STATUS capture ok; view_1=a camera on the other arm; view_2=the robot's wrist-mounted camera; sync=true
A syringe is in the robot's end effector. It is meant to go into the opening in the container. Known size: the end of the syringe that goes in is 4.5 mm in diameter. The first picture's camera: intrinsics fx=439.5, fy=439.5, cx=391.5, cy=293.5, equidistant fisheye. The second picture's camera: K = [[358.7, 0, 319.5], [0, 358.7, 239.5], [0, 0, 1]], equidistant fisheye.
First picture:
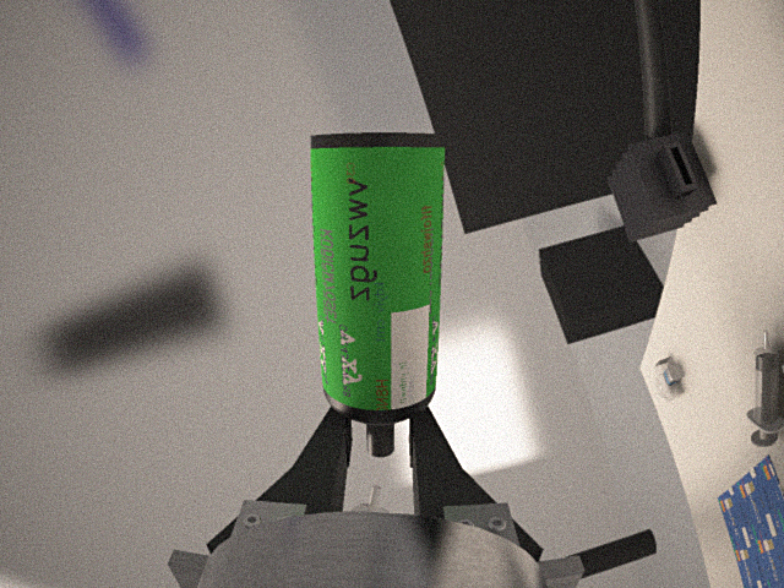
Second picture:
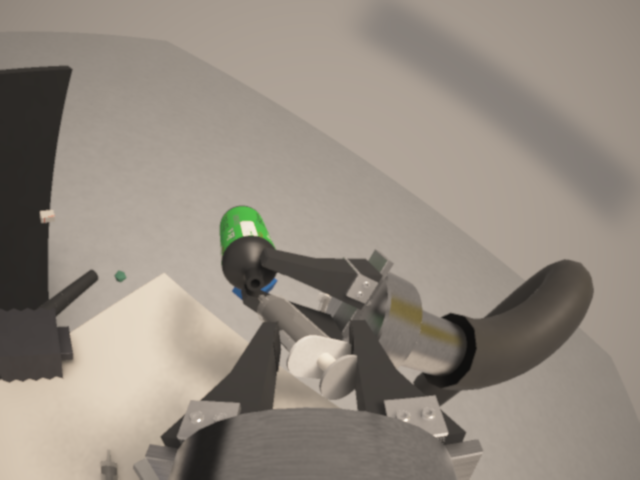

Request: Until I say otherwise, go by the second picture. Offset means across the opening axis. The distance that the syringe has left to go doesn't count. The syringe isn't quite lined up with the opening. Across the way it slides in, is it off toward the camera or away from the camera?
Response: toward
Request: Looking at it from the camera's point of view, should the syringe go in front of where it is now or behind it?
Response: behind
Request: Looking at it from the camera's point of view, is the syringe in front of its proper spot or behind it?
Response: front
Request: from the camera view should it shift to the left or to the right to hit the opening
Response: to the left
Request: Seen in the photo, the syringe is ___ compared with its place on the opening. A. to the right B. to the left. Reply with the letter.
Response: A
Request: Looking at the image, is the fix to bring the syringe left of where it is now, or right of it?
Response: The fix is to bring it left.
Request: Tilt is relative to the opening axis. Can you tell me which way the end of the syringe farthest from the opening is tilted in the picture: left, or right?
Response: Right
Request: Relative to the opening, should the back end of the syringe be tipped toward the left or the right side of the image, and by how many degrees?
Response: Toward the left side, 16 degrees
